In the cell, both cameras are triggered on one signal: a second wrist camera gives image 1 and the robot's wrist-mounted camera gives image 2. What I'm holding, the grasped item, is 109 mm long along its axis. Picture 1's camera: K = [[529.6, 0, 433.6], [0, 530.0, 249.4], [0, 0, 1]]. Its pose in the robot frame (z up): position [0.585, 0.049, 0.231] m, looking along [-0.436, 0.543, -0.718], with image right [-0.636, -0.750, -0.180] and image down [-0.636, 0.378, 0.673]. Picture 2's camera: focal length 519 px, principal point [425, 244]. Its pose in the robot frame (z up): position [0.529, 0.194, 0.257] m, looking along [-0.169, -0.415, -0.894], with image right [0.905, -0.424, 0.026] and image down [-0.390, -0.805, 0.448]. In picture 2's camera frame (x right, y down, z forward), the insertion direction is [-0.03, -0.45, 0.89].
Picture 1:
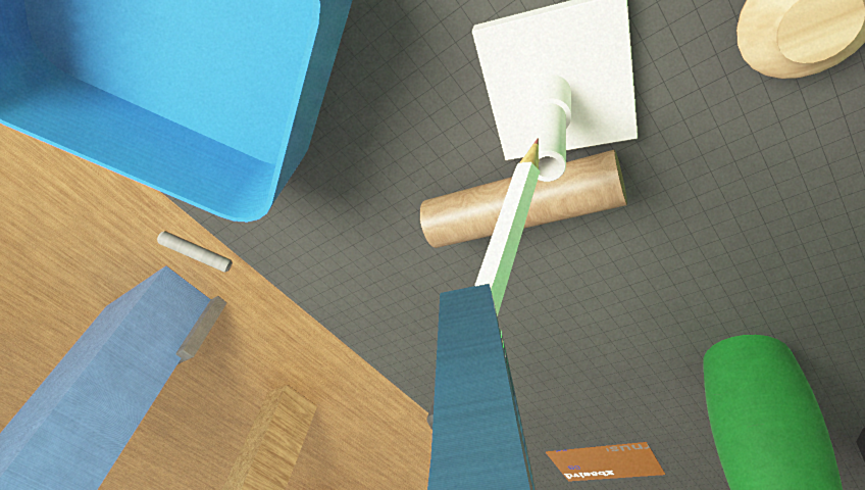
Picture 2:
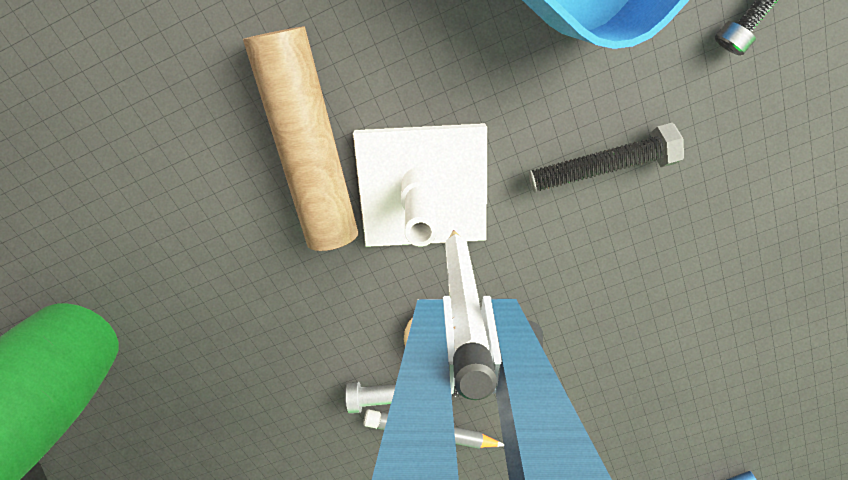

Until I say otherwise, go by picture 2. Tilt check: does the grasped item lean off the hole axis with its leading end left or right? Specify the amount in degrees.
right, 1°
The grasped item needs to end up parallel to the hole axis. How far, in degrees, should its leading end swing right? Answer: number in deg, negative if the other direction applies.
-1
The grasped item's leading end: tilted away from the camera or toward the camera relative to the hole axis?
away
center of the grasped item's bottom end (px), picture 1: [537, 138]
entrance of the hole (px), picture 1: [547, 166]
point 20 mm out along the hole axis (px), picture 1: [545, 200]
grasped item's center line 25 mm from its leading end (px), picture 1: [523, 183]
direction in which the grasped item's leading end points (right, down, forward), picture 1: [0.31, -0.70, 0.64]
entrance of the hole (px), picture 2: [420, 232]
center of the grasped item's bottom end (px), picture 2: [453, 230]
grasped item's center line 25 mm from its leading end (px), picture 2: [456, 250]
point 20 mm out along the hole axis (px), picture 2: [421, 255]
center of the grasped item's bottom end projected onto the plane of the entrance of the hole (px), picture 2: [453, 228]
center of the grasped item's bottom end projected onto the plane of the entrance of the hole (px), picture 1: [538, 135]
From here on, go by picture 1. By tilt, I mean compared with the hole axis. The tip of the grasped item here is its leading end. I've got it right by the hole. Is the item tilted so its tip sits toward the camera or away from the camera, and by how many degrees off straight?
Tip toward the camera, 4°
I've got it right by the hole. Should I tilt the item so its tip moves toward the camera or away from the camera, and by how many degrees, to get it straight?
Tip away from the camera, 4°
